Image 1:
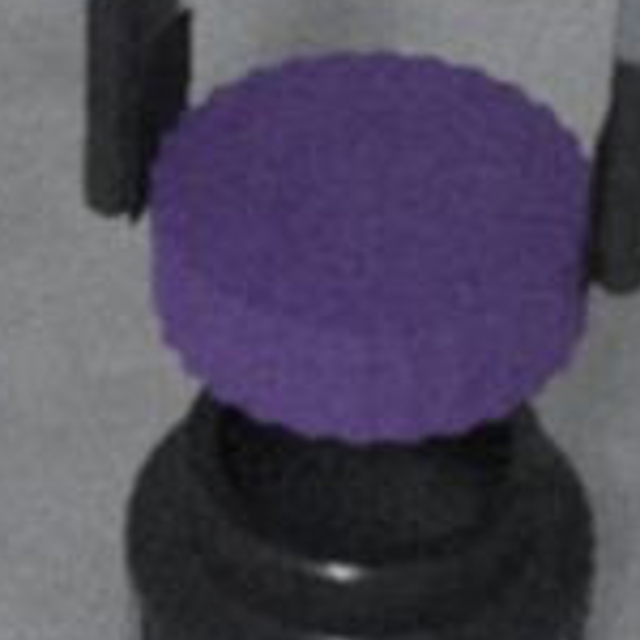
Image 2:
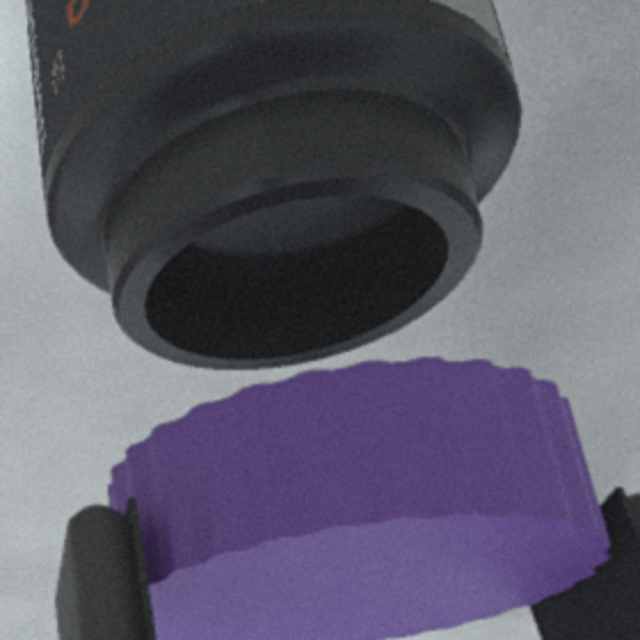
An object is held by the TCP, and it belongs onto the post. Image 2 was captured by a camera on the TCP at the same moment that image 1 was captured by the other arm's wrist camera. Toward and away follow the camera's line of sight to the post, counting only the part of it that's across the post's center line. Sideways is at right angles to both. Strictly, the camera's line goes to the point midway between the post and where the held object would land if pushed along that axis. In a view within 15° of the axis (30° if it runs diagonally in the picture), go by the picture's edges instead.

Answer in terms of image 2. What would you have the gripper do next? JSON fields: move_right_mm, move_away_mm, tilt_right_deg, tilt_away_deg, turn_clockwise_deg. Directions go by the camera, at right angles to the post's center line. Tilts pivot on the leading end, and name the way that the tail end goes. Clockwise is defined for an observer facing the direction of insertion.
{"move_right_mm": -0.1, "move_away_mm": 0.0, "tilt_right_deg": 0, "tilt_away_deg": 0, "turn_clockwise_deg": 0}
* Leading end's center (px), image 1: (370,289)
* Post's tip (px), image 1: (363,438)
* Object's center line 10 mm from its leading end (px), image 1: (373,222)
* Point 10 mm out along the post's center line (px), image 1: (366,376)
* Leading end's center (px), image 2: (326,464)
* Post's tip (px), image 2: (292,288)
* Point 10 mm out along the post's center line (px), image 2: (305,360)
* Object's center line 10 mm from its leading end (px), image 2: (342,547)
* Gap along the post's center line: 23.5 mm
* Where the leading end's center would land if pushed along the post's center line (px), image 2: (293,287)
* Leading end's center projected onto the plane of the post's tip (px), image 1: (364,438)
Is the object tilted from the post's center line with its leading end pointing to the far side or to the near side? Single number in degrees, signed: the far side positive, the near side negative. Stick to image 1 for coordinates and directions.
0.0
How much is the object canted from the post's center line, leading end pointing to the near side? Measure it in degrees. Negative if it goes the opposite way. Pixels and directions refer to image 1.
0.0
